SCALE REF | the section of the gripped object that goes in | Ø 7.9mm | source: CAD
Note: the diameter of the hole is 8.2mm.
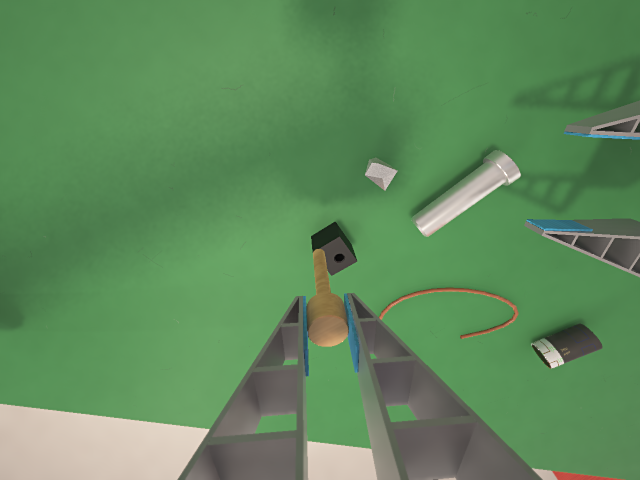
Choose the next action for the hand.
Tilt the gripped object's rear end 4° to the far side, pivoting on its leading end. Move the gripped object 15 mm right and 37 mm to the far side. Then push it straight in.
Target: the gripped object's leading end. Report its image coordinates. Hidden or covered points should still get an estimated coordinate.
(318, 253)
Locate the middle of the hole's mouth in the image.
(339, 258)
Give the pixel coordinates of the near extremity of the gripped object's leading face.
(317, 249)
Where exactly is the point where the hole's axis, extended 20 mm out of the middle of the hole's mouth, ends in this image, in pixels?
(342, 272)
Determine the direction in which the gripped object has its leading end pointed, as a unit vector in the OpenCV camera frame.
[-0.06, -0.45, 0.89]
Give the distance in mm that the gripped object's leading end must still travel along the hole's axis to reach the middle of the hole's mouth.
44 mm
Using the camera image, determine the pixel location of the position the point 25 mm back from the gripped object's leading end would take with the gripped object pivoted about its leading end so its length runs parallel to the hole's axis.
(321, 276)
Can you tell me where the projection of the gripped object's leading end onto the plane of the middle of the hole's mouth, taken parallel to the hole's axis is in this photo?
(314, 224)
